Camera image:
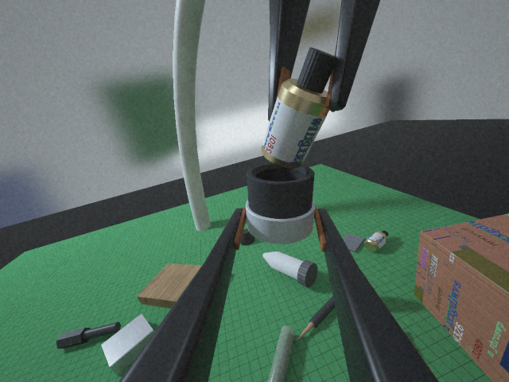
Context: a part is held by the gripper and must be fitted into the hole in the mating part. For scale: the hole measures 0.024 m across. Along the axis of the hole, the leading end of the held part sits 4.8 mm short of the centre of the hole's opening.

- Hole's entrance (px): (280, 171)
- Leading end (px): (280, 158)
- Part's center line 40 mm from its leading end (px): (316, 71)
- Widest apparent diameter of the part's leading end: 36 px
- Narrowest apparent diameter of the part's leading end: 17 px
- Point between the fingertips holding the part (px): (300, 116)
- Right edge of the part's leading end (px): (297, 163)
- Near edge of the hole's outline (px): (279, 179)
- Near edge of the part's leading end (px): (279, 167)
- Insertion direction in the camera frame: [0.03, 0.91, 0.42]
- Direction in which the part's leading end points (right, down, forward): [-0.27, 0.71, 0.65]
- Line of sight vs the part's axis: 62 degrees
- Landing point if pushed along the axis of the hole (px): (280, 167)
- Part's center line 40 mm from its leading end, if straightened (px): (281, 65)
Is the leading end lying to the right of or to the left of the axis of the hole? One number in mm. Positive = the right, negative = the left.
0
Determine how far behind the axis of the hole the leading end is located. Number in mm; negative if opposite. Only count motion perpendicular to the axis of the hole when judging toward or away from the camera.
7
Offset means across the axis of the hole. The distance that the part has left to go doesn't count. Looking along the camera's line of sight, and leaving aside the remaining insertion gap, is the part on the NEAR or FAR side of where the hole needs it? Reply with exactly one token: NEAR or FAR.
FAR
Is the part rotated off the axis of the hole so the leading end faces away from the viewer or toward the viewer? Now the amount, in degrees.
Away, 16 degrees
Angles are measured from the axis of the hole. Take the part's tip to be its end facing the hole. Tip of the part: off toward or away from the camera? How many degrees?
Away, 16°
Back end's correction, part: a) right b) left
b
